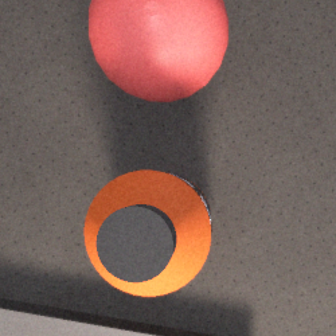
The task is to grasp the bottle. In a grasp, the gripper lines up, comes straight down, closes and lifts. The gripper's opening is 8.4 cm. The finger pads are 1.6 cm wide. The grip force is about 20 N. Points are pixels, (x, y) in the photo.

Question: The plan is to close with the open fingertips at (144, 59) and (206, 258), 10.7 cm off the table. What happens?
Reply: It slips out as the fingers close.
